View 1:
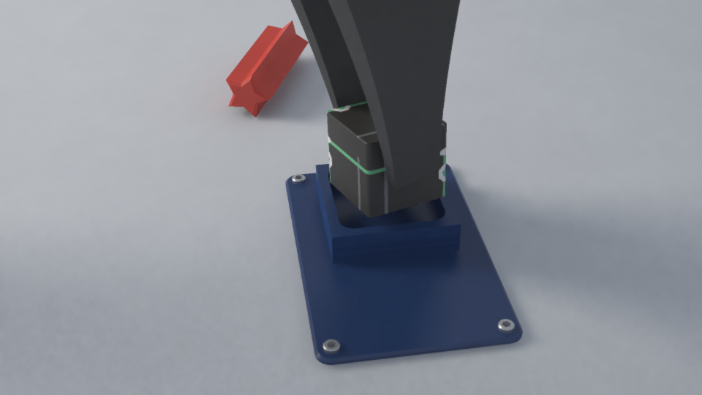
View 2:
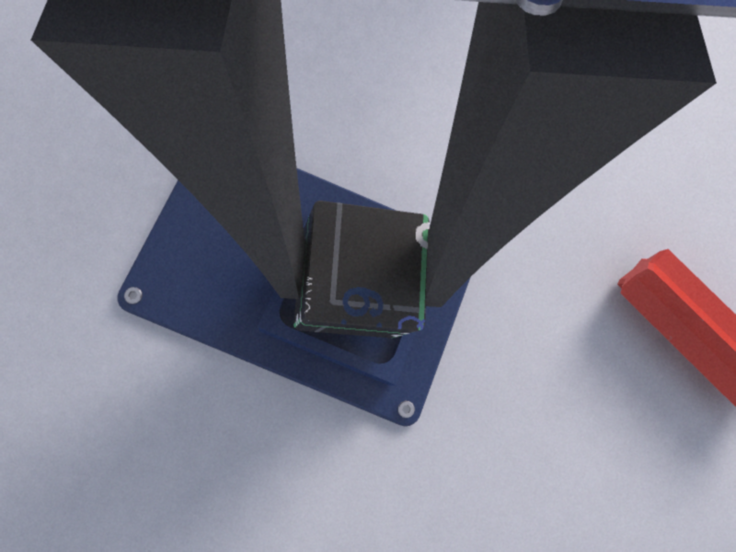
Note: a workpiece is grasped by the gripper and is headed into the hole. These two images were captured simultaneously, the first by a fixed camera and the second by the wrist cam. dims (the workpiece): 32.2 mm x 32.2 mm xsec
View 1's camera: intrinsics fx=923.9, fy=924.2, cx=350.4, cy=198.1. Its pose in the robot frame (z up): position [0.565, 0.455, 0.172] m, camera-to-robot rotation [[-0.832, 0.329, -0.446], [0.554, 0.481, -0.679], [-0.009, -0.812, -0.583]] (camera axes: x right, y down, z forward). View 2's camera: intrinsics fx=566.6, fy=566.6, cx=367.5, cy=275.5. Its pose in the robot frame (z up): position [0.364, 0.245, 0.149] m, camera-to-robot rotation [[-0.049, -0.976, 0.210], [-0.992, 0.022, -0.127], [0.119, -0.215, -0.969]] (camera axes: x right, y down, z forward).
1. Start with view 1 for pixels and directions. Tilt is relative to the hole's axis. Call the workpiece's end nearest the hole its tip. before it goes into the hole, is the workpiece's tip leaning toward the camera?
yes

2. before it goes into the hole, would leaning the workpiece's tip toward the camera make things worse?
yes

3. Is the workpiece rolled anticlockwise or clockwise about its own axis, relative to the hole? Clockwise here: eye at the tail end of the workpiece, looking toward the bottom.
anticlockwise

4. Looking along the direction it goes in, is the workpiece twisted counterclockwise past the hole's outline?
Yes.

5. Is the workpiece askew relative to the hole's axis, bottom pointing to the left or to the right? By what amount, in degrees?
right, 1°

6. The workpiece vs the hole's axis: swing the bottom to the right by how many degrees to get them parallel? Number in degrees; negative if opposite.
-1

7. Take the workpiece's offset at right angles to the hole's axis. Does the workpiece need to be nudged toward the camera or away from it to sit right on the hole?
Away from it

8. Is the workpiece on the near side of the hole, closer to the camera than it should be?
Yes
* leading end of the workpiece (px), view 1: (386, 188)
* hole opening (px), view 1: (385, 193)
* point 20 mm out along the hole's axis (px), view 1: (385, 148)
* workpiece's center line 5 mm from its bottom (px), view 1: (386, 176)
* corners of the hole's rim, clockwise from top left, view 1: (326, 169), (424, 160), (448, 218), (341, 229)
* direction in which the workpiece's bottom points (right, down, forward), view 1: [0.03, 0.87, 0.49]
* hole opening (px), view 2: (355, 288)
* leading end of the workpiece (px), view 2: (349, 283)
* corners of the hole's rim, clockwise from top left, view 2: (322, 211), (432, 258), (389, 368), (273, 320)
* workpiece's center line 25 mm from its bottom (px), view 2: (366, 268)
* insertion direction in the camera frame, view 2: [-0.12, 0.21, 0.97]
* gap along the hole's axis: 3.7 mm
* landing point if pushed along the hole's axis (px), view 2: (348, 285)
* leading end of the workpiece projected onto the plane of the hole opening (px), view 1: (386, 197)
